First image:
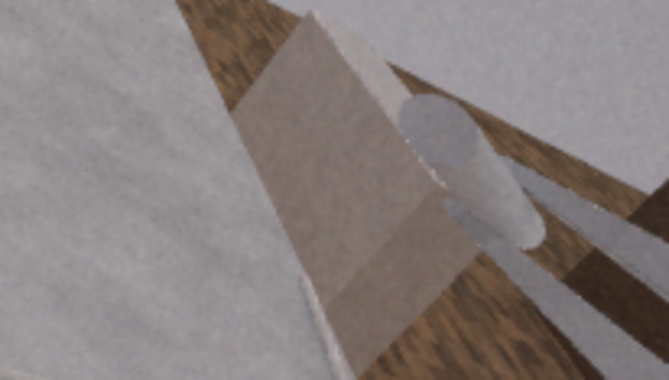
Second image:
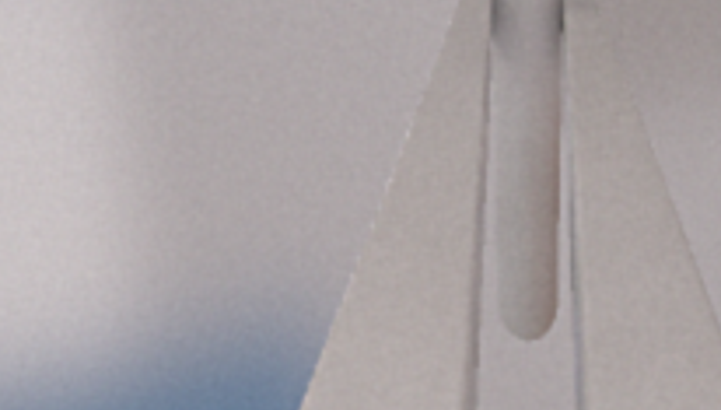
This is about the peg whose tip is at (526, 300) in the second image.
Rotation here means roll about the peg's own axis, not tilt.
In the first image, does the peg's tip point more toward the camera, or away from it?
toward
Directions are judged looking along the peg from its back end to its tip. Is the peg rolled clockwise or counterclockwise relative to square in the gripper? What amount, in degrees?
counterclockwise, 5 deg
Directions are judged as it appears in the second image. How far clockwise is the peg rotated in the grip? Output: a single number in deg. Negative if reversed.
-5
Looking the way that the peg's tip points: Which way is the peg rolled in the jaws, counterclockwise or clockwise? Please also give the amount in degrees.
counterclockwise, 5 deg
